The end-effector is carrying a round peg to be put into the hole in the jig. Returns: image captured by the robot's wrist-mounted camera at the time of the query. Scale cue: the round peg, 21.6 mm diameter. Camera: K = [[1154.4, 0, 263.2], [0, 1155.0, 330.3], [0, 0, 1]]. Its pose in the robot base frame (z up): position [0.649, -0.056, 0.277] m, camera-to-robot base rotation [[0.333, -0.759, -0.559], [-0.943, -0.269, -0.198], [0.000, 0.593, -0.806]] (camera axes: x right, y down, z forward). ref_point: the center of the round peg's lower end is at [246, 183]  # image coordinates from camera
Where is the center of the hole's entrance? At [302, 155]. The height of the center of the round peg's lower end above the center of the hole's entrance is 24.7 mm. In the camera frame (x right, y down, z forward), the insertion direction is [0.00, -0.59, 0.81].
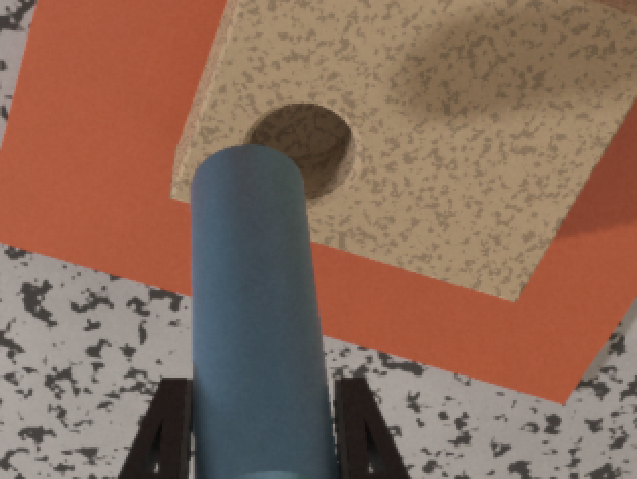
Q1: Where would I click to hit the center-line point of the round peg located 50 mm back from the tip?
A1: [260, 383]
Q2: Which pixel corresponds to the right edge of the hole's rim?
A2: [356, 154]
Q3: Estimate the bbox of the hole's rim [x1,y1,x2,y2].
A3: [248, 105, 356, 203]
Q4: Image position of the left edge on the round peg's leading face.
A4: [200, 185]
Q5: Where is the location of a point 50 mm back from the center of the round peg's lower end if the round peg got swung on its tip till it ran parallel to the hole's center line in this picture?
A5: [242, 341]
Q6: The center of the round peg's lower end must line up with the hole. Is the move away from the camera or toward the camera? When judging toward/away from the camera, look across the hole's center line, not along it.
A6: Away
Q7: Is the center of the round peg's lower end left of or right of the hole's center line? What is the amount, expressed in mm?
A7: Left, 11 mm
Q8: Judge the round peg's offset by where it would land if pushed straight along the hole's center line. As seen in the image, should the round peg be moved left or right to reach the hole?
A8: Right
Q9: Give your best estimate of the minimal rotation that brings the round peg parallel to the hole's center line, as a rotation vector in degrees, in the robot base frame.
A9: [-6, 9, 0]
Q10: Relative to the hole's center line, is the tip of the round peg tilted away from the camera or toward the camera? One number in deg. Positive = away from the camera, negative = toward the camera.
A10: -11
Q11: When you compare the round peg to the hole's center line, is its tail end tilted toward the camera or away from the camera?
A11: Away
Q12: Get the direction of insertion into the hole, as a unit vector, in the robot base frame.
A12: [0.00, 0.00, -1.00]
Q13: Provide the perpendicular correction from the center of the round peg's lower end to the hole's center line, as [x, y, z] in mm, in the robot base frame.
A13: [-3.0, -13.1, 0.0]
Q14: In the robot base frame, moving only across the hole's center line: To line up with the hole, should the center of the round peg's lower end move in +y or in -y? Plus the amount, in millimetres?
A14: -y, 13 mm
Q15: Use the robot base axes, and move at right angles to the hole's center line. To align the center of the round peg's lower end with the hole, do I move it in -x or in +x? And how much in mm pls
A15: -x, 3 mm
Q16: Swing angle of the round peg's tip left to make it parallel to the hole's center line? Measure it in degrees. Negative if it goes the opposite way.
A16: -3
